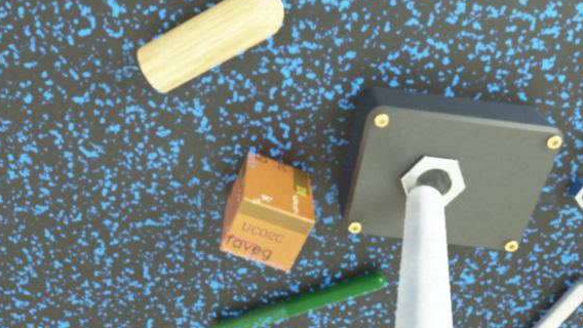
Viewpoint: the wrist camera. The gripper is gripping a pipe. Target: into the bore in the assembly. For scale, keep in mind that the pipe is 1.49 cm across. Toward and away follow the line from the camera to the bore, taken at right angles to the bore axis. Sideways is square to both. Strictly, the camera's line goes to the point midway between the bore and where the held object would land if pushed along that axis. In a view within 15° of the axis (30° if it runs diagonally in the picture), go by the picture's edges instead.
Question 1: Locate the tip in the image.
[424, 202]
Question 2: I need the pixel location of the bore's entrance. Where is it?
[433, 184]
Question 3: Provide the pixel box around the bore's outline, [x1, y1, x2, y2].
[416, 169, 451, 198]
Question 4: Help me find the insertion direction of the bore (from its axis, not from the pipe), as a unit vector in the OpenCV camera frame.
[0.02, -0.38, 0.92]
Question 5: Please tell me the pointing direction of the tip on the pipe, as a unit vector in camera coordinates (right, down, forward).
[0.31, -0.20, 0.93]
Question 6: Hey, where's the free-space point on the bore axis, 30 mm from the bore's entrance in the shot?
[457, 229]
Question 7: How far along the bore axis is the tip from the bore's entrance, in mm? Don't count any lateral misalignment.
3.7 mm
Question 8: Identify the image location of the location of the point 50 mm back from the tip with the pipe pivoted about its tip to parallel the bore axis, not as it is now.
[466, 291]
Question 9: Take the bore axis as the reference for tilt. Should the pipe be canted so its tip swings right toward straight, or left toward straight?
Left
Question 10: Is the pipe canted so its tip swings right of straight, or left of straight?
Right
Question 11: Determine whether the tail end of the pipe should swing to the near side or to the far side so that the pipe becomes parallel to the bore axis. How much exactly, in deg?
far side, 17°
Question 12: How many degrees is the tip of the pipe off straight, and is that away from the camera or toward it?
17°, away from the camera
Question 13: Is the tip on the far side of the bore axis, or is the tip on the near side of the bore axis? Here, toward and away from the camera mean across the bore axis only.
far side
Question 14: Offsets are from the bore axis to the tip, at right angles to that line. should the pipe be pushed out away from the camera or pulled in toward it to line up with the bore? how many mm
pulled in toward the camera, 4.1 mm
